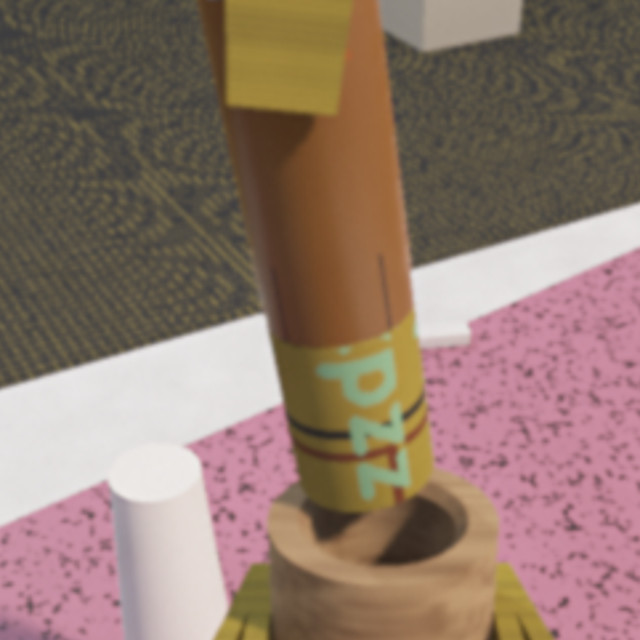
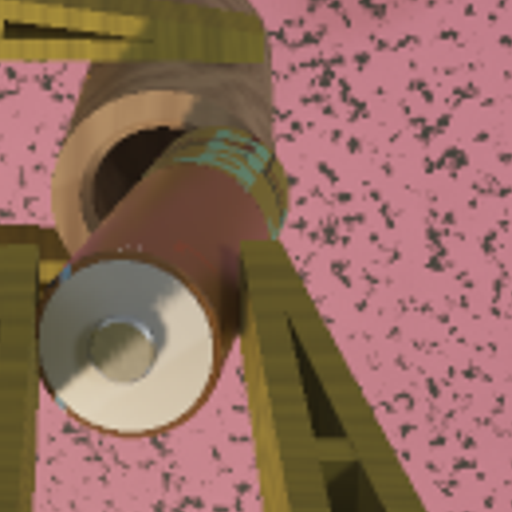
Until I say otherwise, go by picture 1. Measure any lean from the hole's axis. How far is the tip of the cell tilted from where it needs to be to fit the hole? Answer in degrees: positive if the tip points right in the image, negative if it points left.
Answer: +8°

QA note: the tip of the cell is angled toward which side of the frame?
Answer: Right

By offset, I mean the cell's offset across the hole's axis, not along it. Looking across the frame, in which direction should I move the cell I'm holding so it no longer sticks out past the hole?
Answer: To the right.

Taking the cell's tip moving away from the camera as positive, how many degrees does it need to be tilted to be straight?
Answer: -7°

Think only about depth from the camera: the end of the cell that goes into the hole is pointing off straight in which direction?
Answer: Away from the camera

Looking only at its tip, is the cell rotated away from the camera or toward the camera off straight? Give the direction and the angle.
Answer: Away from the camera, 7°

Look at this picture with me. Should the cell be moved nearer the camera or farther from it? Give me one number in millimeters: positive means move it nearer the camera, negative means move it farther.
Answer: +5.8 mm
